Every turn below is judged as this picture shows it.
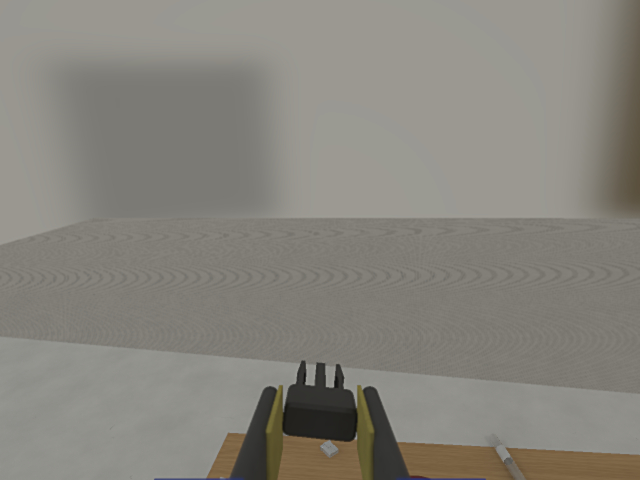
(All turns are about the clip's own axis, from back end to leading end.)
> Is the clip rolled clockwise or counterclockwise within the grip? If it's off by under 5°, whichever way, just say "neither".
clockwise

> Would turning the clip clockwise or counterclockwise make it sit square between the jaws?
counterclockwise
